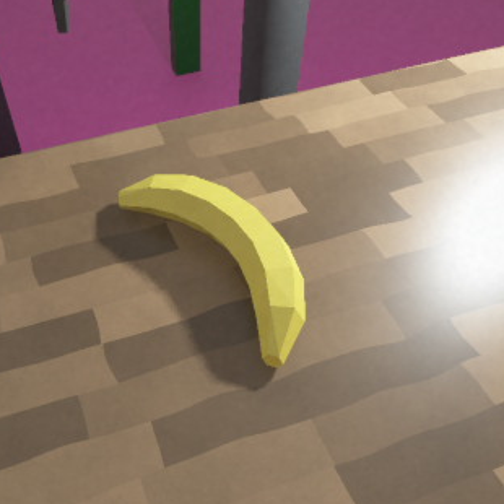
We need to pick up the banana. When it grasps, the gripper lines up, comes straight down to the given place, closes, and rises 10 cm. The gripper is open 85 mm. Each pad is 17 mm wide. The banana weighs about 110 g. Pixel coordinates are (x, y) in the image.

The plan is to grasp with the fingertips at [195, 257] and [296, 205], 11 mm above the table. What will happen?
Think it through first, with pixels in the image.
Way in: clear.
The fingers overlap it by 20 mm from their tips.
Width at the pads: 35 mm
Once gripped, the pads press on it head-on.
Weight: about 110 g
Center of mass: [230, 238], 11 mm horizontally from the middle of where it's gripped
The pads can hold that.
Answer: It's held firmly, and lifts cleanly.
